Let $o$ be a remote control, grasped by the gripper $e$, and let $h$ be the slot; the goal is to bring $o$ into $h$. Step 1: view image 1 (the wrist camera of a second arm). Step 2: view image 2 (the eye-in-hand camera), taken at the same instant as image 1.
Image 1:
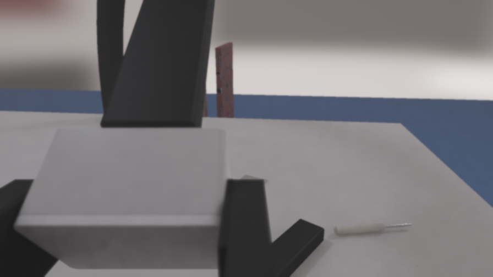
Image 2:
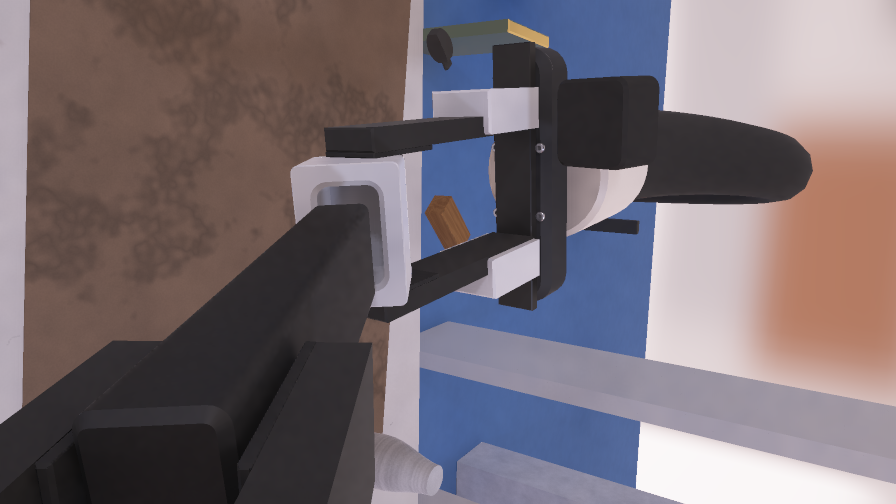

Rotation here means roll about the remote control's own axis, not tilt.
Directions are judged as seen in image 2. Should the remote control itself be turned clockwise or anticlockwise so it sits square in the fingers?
Clockwise

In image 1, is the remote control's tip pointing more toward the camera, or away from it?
Toward

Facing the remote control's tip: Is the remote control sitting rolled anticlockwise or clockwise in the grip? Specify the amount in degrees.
3 degrees clockwise

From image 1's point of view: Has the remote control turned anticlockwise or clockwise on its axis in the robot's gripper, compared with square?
Clockwise

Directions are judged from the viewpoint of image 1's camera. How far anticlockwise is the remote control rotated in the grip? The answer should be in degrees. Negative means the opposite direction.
-3
